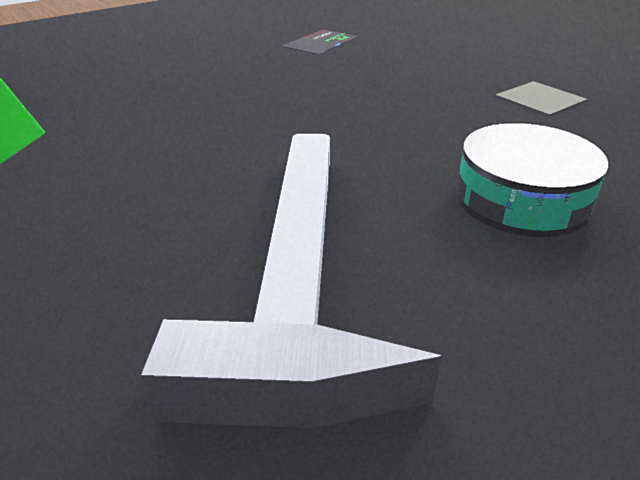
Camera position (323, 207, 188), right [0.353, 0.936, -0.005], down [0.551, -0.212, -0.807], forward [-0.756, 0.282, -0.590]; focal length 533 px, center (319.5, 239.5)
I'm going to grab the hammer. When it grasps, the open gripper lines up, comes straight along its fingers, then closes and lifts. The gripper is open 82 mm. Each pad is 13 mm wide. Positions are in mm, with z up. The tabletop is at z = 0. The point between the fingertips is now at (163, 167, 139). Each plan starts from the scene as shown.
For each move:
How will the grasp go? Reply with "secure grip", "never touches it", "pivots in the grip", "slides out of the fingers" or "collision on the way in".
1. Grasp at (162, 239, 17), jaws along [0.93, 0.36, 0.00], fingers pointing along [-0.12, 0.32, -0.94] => collision on the way in
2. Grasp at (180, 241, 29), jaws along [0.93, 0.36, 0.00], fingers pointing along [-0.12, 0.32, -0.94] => slides out of the fingers
